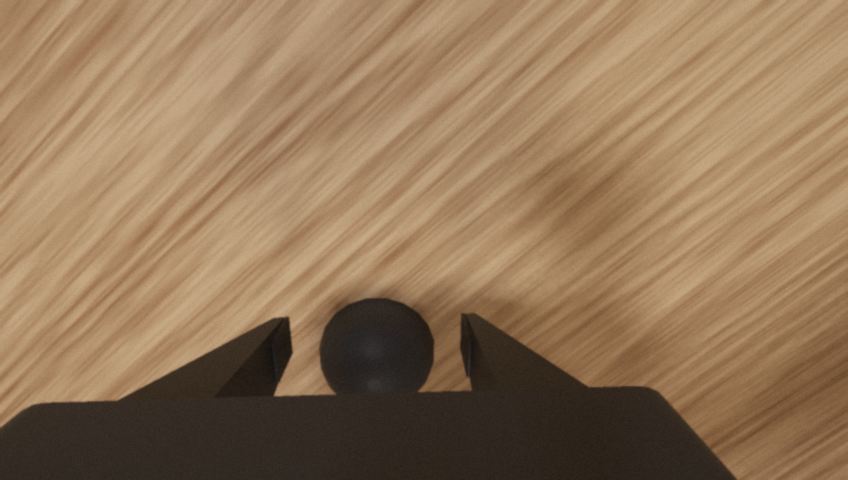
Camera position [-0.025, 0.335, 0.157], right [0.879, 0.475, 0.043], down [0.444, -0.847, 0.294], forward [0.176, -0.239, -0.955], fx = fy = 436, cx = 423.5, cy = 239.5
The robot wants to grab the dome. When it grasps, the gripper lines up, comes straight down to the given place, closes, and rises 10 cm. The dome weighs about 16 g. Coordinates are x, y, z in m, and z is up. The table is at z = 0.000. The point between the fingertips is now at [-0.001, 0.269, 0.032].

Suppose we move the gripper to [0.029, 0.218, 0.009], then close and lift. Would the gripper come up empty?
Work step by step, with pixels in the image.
Open fingertips: [322, 434] and [453, 430]
Their height above the table: 0.009 m
Way in: clear.
Between the pads: nothing. They close 0.006 m to the side of it.
Answer: Yes
